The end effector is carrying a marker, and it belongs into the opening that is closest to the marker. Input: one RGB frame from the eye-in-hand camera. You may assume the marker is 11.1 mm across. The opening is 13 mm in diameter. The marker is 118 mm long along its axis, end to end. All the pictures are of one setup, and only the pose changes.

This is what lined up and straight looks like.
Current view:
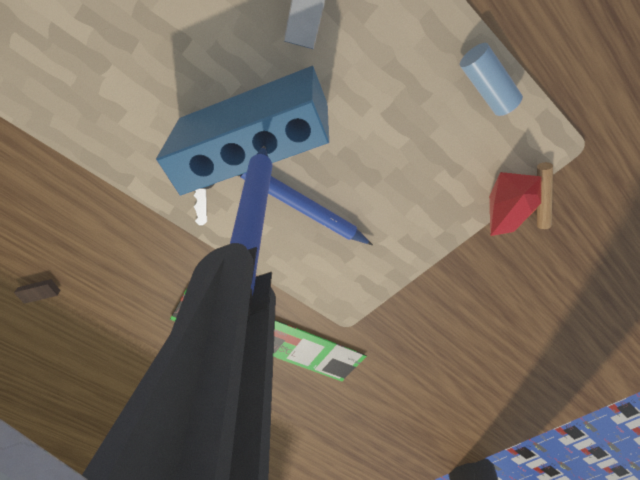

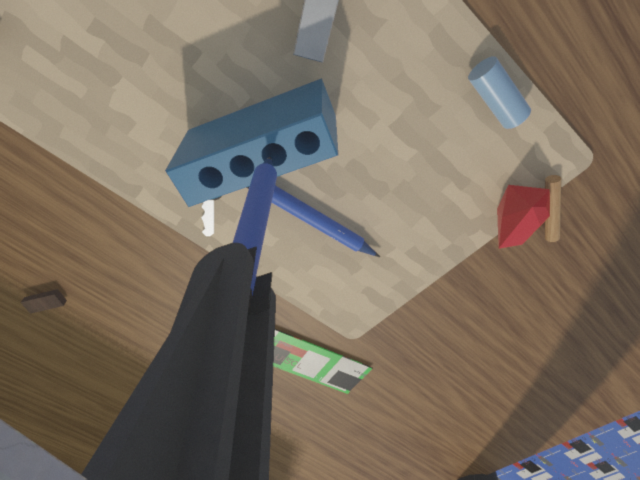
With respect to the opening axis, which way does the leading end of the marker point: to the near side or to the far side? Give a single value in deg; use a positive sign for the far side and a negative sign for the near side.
2
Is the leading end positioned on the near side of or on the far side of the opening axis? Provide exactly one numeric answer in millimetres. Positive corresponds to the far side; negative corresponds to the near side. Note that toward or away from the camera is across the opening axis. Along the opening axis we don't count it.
1.3
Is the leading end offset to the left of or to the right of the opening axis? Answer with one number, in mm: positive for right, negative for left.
-1.9
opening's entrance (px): (274, 154)
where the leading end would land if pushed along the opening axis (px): (269, 156)
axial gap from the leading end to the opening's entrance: 1.6 mm

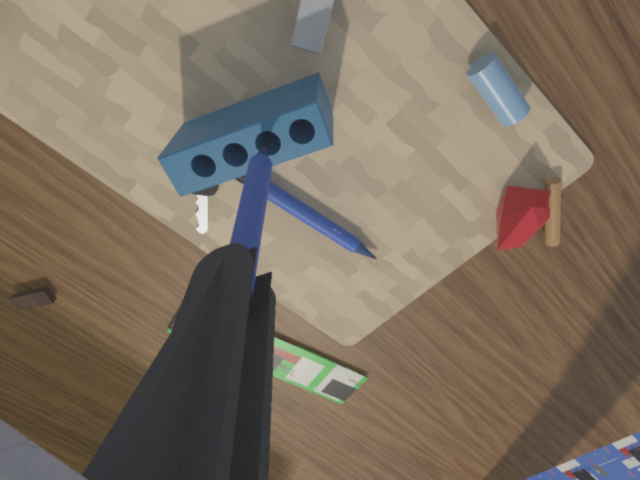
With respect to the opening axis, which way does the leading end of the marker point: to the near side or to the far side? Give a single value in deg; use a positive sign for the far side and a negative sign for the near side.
-3
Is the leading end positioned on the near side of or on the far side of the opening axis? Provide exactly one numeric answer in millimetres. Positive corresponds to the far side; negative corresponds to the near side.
1.8
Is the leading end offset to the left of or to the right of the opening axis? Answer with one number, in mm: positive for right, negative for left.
-1.4
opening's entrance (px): (268, 143)
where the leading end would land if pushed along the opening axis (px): (264, 145)
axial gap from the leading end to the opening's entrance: 1.4 mm
